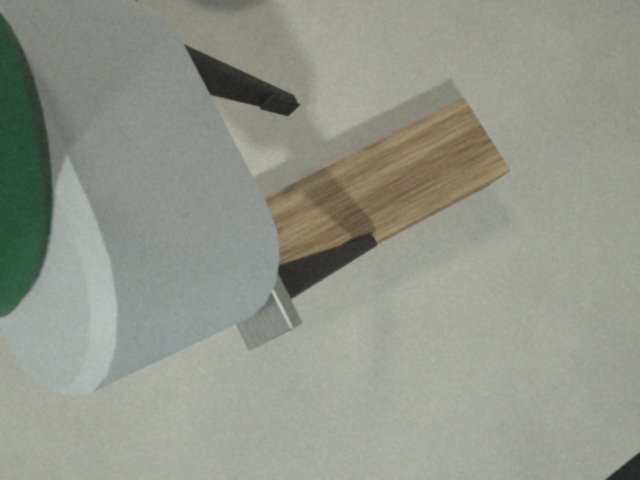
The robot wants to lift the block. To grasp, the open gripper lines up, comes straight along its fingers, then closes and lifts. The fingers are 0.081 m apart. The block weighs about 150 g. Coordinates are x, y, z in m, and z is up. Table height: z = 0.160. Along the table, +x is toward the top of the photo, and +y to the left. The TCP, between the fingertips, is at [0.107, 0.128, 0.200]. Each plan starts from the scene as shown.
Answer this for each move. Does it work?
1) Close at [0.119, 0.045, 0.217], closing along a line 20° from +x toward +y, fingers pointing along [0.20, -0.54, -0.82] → No.
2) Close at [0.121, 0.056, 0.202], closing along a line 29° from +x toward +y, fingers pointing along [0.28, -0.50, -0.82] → No.
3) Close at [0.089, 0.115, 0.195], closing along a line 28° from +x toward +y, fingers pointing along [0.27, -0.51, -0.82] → No.
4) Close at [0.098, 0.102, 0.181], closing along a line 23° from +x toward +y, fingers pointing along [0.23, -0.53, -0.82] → Yes.
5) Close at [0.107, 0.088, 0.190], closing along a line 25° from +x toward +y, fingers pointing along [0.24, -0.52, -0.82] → Yes.
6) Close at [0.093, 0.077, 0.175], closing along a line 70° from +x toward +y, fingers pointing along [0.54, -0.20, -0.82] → No.
